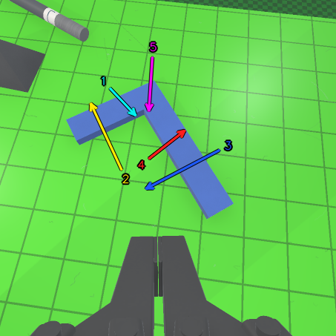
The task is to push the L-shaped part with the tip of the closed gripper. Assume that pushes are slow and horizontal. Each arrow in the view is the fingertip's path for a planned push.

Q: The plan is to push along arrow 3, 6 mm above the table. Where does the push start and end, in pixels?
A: From [219, 150] to [146, 188]

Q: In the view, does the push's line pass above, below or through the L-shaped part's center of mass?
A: Below it

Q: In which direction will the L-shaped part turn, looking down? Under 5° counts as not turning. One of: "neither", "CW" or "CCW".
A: CW
